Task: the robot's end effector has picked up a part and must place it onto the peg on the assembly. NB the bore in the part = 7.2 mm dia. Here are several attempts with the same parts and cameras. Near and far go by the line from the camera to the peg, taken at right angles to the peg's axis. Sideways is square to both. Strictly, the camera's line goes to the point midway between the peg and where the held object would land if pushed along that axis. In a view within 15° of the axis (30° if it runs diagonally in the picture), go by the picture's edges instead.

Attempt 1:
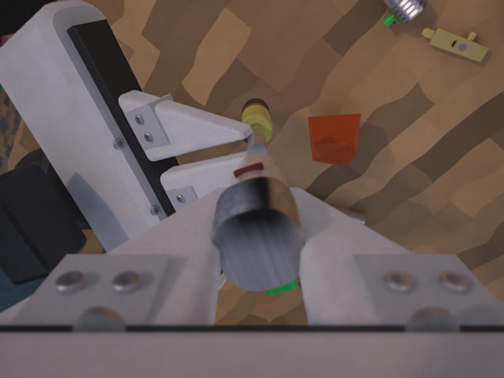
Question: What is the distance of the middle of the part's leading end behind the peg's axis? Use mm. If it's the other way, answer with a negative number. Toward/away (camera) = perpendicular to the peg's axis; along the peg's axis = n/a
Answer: 0.0

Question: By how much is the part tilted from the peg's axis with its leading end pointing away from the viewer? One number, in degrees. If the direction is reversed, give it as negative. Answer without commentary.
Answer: 0

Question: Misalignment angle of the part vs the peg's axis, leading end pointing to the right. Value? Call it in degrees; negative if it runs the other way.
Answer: 0

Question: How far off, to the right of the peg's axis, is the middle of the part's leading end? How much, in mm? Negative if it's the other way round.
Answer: 0.0

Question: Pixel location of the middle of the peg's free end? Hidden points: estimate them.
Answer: (257, 152)

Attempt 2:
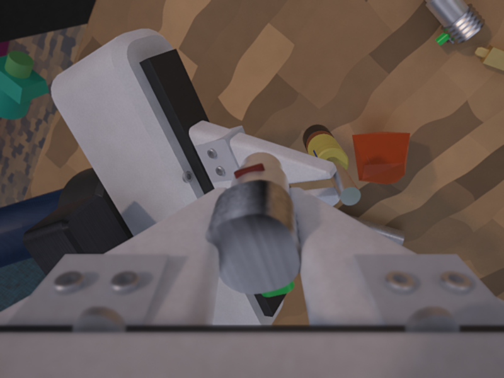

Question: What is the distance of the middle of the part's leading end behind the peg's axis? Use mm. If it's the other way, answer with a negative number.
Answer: -22.0

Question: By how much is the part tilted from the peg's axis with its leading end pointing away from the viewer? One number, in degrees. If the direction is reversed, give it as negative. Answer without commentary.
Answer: 0

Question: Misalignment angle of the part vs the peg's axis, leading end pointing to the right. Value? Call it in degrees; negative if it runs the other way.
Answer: 3

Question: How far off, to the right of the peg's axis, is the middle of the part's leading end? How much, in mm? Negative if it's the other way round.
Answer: -23.2

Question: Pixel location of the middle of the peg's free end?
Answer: (350, 196)

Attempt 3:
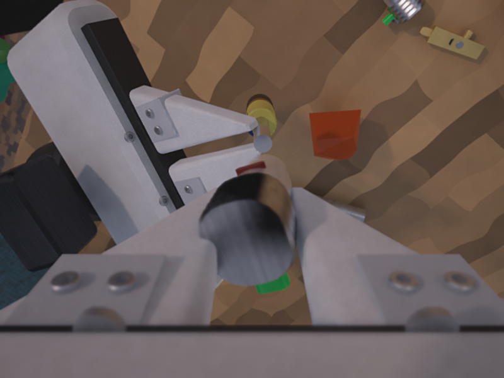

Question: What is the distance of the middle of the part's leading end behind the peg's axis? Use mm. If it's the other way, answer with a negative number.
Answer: 1.4

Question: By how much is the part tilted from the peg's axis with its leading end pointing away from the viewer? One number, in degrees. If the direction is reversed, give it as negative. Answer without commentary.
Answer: 3

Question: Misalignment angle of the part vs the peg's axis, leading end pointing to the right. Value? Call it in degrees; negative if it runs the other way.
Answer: 7

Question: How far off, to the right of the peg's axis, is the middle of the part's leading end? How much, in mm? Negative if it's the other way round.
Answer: 0.3

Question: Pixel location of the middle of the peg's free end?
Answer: (262, 143)

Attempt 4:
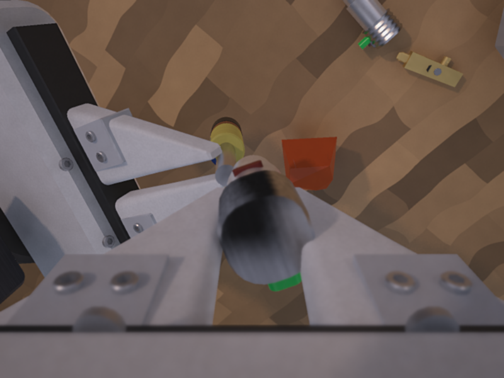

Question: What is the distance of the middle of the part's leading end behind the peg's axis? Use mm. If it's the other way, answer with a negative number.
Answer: 0.8

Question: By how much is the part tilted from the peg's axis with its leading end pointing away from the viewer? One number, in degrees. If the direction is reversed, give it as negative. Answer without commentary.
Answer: 0

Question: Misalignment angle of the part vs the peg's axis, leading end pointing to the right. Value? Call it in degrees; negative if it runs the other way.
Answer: 0

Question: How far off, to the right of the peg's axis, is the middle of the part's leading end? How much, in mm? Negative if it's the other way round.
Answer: 7.7

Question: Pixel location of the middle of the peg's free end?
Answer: (226, 175)

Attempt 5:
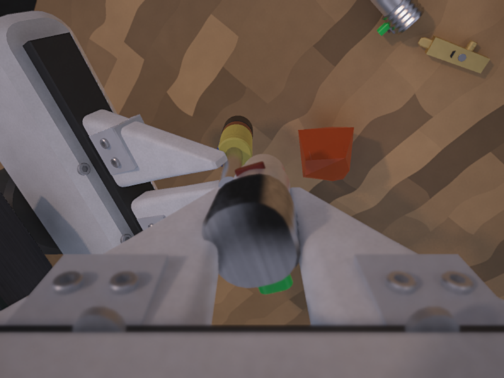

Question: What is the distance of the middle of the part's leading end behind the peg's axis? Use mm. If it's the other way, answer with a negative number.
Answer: -5.4

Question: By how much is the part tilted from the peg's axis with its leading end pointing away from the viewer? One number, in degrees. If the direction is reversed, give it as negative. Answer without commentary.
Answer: 1

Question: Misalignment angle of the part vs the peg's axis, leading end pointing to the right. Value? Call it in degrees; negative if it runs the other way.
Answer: 5

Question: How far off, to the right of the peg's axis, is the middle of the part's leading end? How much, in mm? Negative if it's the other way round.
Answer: 10.0

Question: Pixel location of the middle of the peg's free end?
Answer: (229, 186)

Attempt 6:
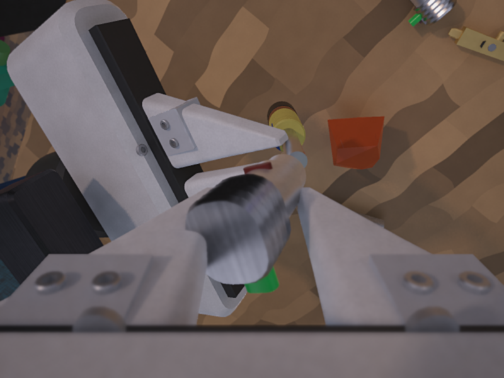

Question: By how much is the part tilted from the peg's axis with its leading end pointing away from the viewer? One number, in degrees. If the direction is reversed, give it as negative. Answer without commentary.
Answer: 7

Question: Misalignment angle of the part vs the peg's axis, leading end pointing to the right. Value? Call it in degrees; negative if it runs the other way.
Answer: 20

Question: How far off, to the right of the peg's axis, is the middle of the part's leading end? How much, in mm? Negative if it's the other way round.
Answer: -4.6

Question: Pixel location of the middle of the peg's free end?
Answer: (296, 161)

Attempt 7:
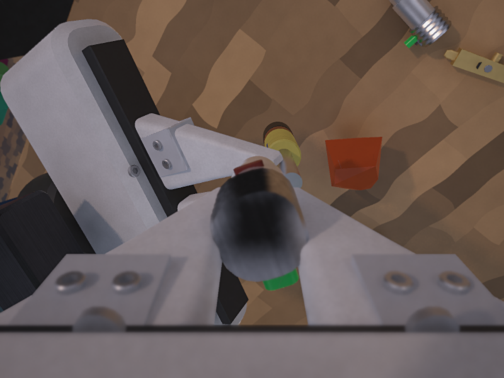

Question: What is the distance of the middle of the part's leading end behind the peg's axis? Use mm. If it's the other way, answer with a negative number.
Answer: -5.3

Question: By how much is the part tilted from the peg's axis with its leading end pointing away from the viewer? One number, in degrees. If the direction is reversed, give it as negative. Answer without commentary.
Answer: 2

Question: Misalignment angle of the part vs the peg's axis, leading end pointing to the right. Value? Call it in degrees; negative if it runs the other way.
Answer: 0

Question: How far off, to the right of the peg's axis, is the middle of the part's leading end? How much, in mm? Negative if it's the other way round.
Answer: -9.7

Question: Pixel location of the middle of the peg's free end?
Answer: (291, 182)

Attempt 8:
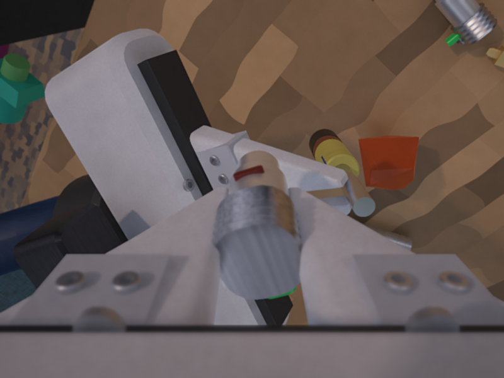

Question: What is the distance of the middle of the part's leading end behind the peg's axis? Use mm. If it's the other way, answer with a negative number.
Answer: -23.6

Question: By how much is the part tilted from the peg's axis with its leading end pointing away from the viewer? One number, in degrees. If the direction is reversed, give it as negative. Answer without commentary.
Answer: -5

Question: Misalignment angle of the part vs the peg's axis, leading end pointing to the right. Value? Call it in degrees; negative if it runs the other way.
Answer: 2

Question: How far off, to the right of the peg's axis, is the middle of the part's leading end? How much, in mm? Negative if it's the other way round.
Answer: -25.3

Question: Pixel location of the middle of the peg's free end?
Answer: (364, 207)
